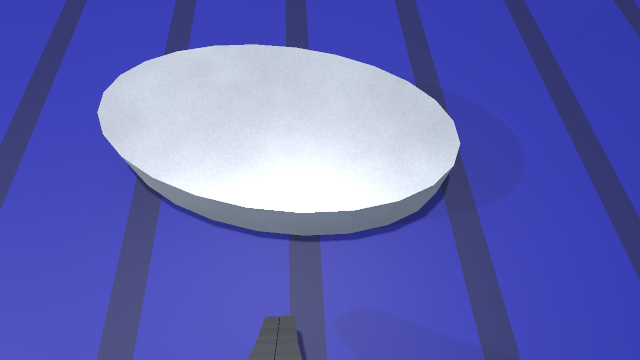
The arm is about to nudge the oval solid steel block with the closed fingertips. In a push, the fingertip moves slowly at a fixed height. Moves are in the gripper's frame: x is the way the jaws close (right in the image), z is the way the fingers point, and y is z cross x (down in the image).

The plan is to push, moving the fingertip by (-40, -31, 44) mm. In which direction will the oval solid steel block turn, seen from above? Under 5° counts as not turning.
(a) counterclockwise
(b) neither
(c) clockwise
c
